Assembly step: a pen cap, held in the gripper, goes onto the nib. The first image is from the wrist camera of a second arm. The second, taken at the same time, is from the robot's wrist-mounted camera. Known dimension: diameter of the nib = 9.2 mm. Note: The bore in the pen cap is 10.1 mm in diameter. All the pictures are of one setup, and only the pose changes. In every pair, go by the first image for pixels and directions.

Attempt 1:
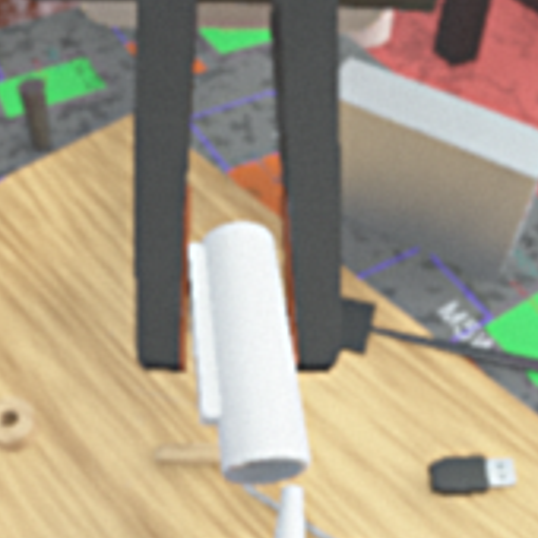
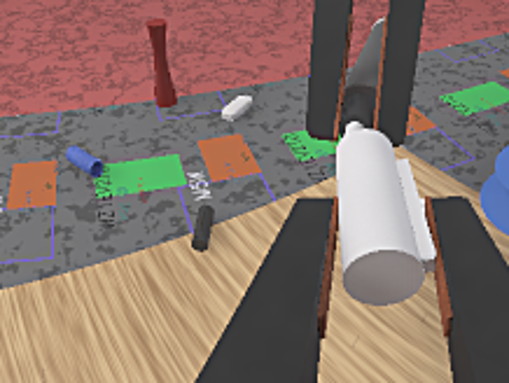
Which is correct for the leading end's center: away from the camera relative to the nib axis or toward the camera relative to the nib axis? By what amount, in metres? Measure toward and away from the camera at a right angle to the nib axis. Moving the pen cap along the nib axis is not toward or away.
toward, 0.0001 m
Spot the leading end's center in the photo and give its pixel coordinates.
[266, 472]
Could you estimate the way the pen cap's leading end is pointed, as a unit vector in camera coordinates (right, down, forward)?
[0.13, 0.73, -0.67]

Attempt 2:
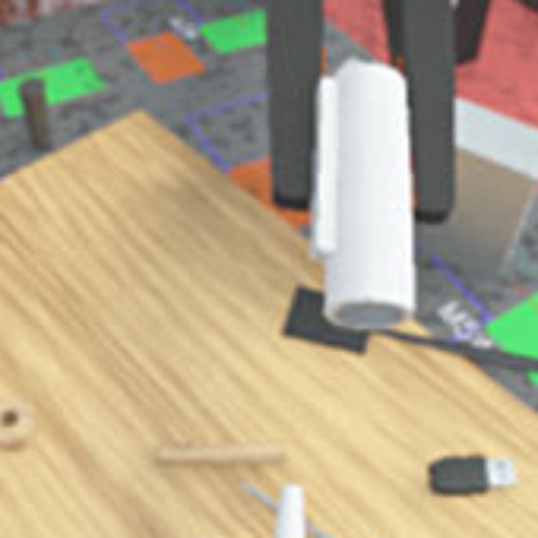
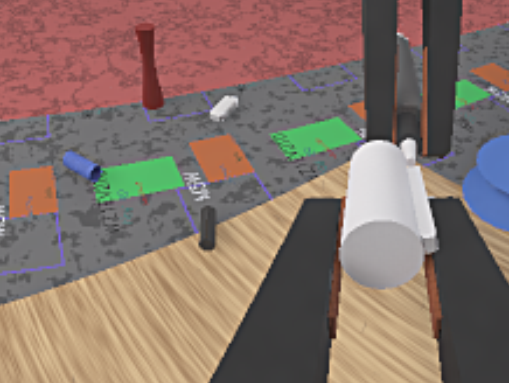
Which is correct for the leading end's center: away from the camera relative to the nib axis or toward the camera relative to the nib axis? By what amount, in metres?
toward, 0.0093 m
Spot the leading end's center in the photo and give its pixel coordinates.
[369, 316]
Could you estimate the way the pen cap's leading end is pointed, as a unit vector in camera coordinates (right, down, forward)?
[-0.07, 0.86, -0.51]

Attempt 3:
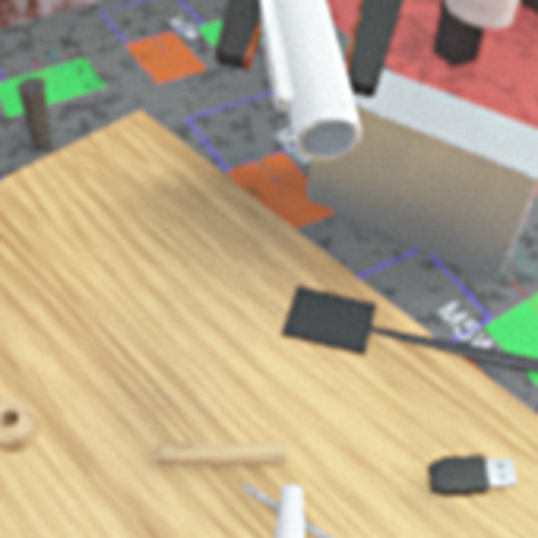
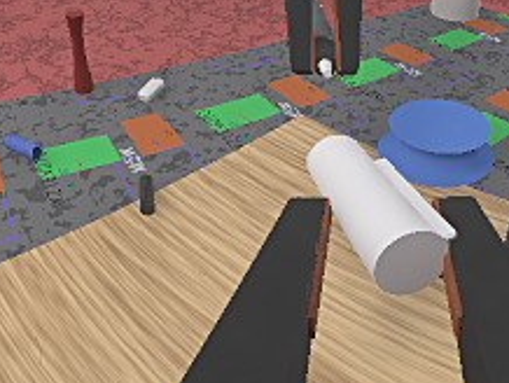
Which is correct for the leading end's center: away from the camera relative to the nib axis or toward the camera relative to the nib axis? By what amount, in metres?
away, 0.0007 m
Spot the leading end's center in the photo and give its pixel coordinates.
[328, 139]
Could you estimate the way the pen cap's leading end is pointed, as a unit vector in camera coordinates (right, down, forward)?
[0.12, 0.79, -0.60]

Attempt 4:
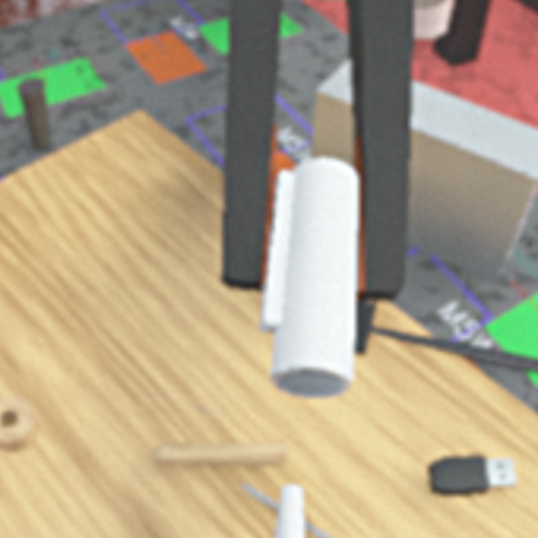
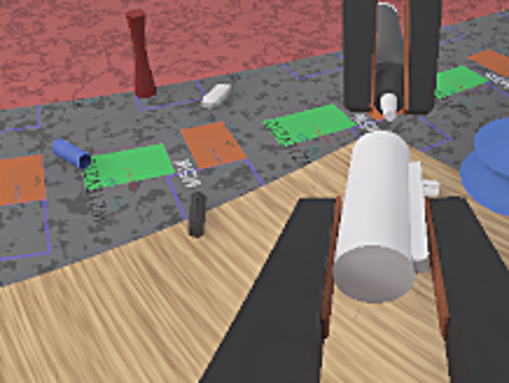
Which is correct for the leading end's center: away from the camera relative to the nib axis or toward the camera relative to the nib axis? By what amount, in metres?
away, 0.0027 m
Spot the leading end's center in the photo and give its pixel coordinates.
[310, 384]
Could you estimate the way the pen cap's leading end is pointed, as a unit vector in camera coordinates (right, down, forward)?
[-0.09, 0.76, -0.64]

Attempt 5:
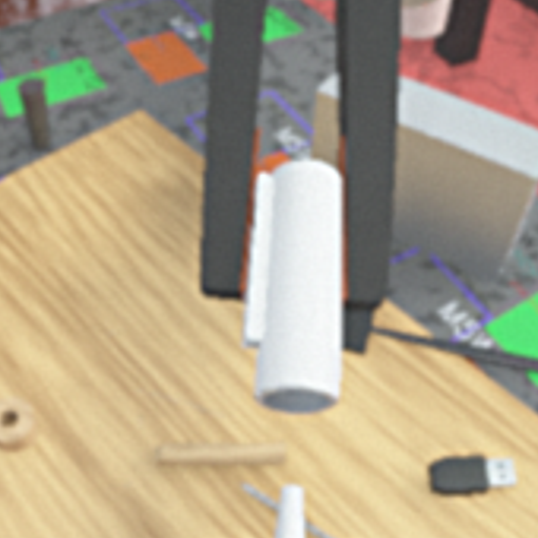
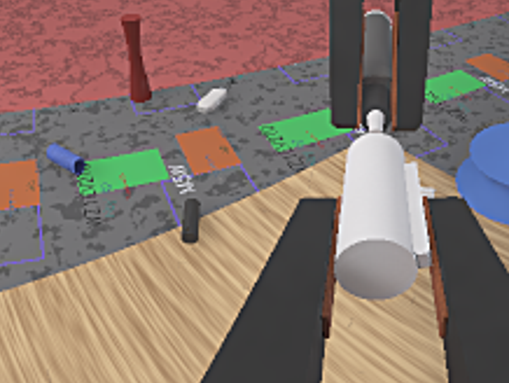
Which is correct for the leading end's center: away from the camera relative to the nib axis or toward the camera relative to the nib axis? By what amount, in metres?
0.0000 m
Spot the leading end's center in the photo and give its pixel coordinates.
[296, 401]
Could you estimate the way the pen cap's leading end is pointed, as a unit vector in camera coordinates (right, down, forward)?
[-0.06, 0.79, -0.61]
